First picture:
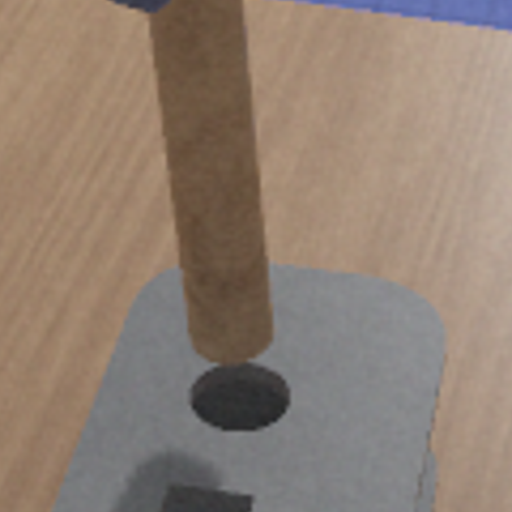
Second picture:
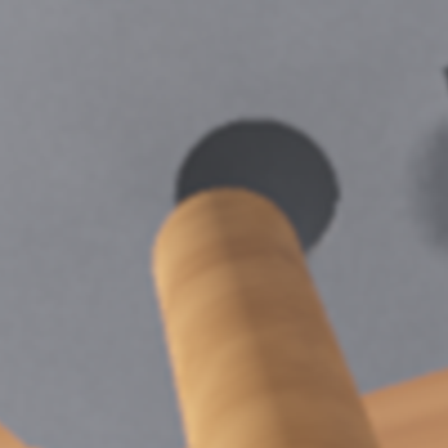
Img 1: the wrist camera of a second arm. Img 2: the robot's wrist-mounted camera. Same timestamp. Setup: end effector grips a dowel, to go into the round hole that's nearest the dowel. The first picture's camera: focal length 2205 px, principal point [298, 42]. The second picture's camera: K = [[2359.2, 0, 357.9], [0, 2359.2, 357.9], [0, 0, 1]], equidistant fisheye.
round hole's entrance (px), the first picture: [240, 396]
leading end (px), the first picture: [231, 332]
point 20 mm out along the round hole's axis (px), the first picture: [240, 286]
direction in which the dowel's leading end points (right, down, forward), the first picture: [0.06, 0.76, 0.65]
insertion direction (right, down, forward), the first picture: [-0.02, 0.84, 0.55]
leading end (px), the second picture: [226, 259]
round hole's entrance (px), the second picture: [256, 198]
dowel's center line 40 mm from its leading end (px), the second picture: [279, 436]
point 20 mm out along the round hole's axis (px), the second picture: [246, 268]
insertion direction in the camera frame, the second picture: [0.00, -0.33, 0.94]
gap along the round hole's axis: 9 mm
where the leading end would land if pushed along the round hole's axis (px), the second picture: [232, 228]
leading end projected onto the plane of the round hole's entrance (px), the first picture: [231, 381]
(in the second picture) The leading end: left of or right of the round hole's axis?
left
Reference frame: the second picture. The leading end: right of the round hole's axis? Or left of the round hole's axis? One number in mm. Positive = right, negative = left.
-2
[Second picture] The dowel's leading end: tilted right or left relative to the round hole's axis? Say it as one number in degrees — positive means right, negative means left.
-8.0
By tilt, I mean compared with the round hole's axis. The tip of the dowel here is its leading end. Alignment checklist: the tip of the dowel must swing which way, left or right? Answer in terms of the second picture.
right
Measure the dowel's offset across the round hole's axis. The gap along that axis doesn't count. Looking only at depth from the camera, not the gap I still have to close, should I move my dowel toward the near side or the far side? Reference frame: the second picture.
Toward the near side.
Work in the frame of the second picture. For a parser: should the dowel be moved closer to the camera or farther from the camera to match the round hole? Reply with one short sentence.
It should be moved closer to the camera.
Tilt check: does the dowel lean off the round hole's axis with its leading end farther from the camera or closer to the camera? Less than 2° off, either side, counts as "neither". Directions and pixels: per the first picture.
farther
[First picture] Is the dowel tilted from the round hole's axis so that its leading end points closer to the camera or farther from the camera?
farther
